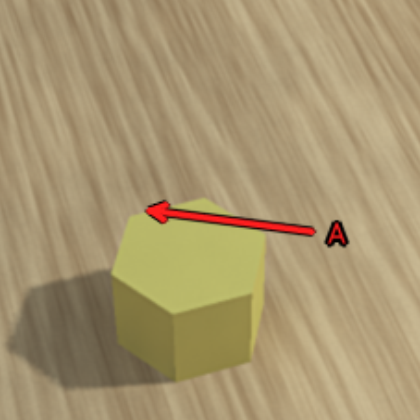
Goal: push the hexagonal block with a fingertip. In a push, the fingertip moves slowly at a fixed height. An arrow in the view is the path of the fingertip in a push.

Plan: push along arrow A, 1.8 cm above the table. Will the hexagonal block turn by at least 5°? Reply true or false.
true

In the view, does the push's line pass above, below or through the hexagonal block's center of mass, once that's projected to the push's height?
Above it

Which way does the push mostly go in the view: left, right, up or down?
left

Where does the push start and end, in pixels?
From (311, 231) to (150, 210)
